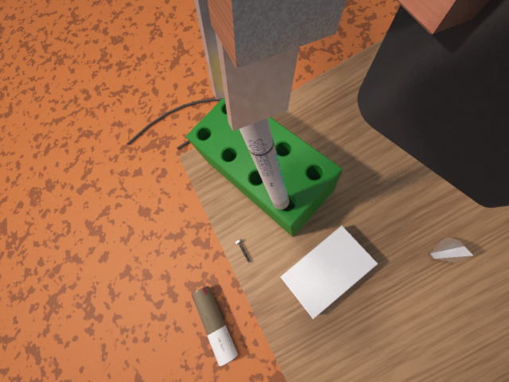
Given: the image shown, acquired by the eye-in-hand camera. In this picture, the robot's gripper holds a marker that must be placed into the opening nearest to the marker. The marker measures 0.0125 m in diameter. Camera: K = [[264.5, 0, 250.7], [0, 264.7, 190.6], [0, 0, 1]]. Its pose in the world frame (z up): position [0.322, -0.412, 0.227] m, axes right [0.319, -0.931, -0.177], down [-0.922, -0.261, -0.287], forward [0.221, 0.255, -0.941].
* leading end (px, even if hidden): (281, 201)
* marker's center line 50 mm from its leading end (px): (271, 174)
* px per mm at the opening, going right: 1.3
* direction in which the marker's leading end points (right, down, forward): [0.22, 0.36, 0.91]
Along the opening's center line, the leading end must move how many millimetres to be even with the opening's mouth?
Unclear when looking along the axis: probably 0 to 18 mm. A side view would settle it.
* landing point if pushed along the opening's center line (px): (282, 205)
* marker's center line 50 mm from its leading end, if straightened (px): (274, 180)
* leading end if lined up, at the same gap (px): (286, 199)
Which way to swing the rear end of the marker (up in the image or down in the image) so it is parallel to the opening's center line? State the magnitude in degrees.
down, 5°
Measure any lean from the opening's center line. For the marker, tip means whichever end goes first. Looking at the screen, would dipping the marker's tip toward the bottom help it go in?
No
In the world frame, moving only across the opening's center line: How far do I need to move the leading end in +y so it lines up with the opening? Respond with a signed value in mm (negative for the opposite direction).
-3.2
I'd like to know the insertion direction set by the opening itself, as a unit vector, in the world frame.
[0.00, 0.00, -1.00]
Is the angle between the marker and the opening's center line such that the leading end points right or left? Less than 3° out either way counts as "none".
none
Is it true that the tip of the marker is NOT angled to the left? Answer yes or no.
yes
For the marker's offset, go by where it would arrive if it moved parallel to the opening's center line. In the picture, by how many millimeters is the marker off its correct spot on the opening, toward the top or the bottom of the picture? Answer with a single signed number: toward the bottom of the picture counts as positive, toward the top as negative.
+2.1 mm
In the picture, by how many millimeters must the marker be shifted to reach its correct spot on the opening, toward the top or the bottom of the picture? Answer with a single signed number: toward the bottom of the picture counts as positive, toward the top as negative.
-2.1 mm
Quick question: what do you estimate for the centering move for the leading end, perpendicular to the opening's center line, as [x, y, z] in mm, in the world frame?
[3.3, -3.2, 0.0]
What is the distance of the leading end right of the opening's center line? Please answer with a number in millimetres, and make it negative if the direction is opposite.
-4.1
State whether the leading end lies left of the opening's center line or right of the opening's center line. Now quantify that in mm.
left, 4.1 mm
